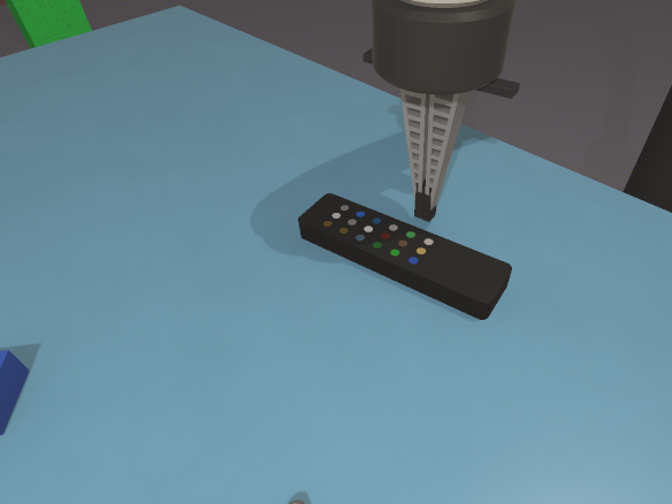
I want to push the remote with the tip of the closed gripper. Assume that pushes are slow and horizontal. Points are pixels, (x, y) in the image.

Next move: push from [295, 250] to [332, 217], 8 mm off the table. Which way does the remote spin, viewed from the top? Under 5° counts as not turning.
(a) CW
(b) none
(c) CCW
a
